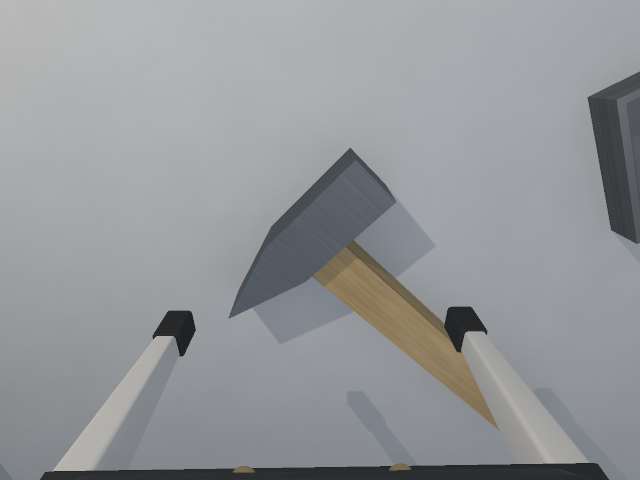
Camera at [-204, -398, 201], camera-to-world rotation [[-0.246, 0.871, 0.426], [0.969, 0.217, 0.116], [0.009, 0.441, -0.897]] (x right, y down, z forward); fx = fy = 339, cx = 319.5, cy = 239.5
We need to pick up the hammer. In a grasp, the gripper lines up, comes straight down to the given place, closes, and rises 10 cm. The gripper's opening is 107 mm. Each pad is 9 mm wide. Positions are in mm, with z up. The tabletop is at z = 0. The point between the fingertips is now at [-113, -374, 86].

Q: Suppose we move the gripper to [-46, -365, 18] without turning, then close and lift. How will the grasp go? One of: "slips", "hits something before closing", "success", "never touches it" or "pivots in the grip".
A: hits something before closing
